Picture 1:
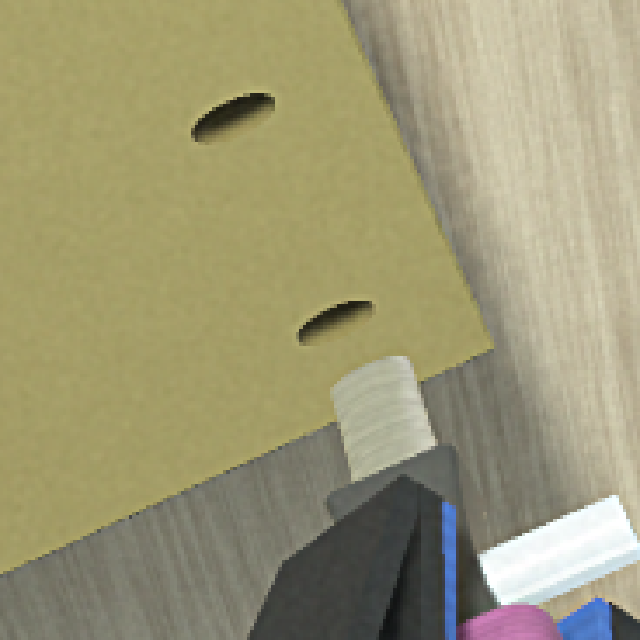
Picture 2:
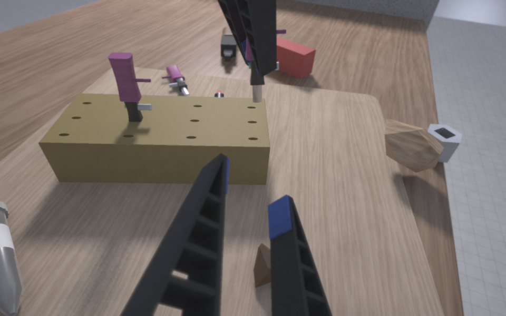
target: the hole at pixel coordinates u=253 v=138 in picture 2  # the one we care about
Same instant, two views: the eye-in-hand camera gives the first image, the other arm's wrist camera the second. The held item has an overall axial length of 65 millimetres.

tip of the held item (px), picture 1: (370, 375)
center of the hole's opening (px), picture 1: (335, 323)
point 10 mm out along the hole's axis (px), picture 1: (356, 378)
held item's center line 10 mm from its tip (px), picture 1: (393, 457)
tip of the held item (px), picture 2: (257, 101)
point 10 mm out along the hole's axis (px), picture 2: (253, 127)
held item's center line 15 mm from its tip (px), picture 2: (257, 82)
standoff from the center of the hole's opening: 25.4 mm
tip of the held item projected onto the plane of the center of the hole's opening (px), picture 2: (255, 131)
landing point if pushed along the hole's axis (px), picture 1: (313, 230)
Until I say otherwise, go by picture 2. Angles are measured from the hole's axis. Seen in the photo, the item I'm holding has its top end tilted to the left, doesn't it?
Yes
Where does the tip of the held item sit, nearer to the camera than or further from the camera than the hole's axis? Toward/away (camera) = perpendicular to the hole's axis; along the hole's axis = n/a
further
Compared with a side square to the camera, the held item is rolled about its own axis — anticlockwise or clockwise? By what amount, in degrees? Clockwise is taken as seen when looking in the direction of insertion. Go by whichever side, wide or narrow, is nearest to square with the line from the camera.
Hard to tell from this view: probably between 26° clockwise and 18° anticlockwise. A closer look or another angle would help.
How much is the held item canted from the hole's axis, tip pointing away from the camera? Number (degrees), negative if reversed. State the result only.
+5
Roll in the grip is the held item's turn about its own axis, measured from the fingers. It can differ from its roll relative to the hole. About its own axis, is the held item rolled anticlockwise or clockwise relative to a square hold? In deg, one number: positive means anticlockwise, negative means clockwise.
-25
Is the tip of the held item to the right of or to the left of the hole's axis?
right
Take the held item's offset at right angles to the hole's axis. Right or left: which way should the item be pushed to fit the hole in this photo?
It should be pushed to the left.
